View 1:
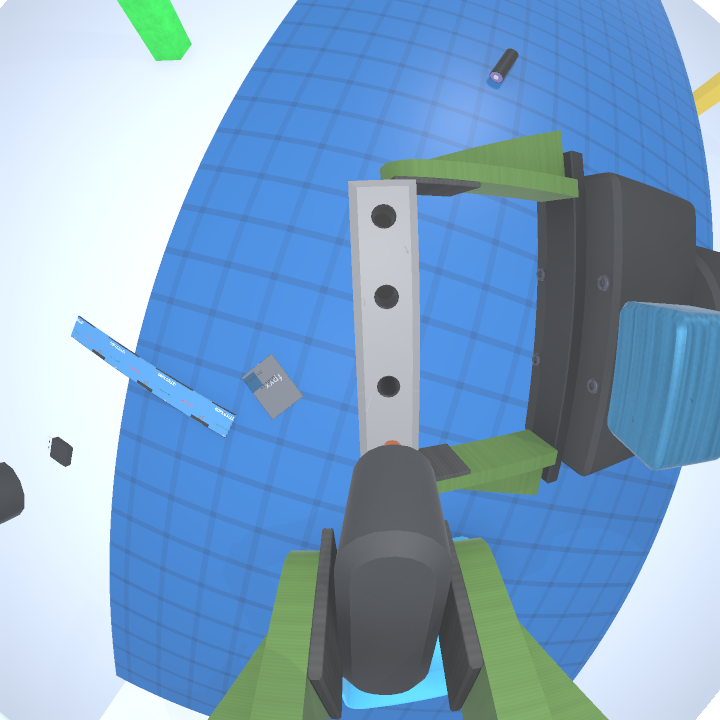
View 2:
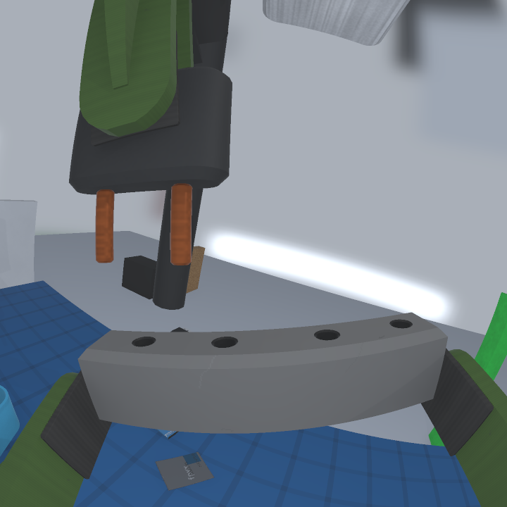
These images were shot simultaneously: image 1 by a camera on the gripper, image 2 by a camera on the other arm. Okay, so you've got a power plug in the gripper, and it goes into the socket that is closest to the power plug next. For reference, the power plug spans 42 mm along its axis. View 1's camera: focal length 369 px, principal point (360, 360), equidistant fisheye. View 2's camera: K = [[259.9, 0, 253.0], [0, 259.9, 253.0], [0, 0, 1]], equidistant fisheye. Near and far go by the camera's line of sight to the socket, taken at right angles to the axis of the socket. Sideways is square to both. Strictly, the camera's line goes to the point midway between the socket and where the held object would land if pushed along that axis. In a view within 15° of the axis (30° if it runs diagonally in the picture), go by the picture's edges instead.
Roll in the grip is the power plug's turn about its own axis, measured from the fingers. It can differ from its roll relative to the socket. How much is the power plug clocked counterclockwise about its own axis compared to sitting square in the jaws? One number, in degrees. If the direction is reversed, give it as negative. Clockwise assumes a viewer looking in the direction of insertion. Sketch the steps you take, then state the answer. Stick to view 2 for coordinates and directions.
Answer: Across its leading end, its midline runs from (97, 262) to (190, 264)
Square in the fingers, that would run from (95, 262) to (191, 264)
So it's rolled about 4° clockwise
=> -4
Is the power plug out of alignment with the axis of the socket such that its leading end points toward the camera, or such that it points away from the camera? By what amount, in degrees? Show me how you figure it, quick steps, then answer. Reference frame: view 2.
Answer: If it were straight, the power plug would be seen about 84° from end-on
It's seen about 84° from end-on
Its tail end leans 84 - 84 = 0°
=> 0°
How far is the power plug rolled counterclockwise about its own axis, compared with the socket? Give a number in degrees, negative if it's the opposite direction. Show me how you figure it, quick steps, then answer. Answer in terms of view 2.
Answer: Across its leading end, its midline runs from (97, 262) to (190, 264)
Matched to the socket, that would run from (96, 262) to (191, 264)
So it's rolled about 2° clockwise
=> -2
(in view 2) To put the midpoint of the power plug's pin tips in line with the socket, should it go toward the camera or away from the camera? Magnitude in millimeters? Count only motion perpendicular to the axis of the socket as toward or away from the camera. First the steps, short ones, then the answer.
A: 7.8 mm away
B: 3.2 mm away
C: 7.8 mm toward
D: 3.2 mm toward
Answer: View 2: leading end at (140, 263), socket at (182, 342)
View 1: leading end at (390, 485), socket at (389, 420)
Let g be the gap along the axis, d the offset away from view 2's camera, and s the offset to the right in view 2
s ≈ -6.9 mm
In view 2 it looks 17.6 mm out along the axis: 0.91 g + 0.41 d + 0.03 s = 17.6
In view 1 it looks -0.9 mm across the axis (right is positive): -0.95 d - 0.31 s = -0.9
Solving: g = 18.1 mm, d = 3.2 mm
=> D
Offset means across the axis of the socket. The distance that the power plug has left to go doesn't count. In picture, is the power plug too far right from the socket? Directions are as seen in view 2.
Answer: No
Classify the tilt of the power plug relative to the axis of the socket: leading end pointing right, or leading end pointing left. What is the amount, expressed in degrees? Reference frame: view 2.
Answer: Left, 4°
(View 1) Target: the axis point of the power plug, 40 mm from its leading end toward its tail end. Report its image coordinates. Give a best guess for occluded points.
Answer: (388, 631)
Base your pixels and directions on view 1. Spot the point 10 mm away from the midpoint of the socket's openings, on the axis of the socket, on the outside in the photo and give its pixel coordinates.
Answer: (390, 439)
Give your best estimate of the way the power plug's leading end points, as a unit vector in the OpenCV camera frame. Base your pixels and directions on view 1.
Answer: [0.08, -0.22, 0.97]
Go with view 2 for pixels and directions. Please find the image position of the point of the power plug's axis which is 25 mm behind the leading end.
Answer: (144, 149)
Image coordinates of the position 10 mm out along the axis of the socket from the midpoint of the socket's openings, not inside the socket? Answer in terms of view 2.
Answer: (176, 299)
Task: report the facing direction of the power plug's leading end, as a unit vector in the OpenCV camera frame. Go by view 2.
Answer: [-0.01, 1.00, 0.06]
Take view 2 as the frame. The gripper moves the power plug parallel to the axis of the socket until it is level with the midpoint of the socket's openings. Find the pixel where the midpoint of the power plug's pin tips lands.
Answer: (151, 341)
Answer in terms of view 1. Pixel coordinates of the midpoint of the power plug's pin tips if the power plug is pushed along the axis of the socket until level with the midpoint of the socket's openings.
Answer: (388, 446)
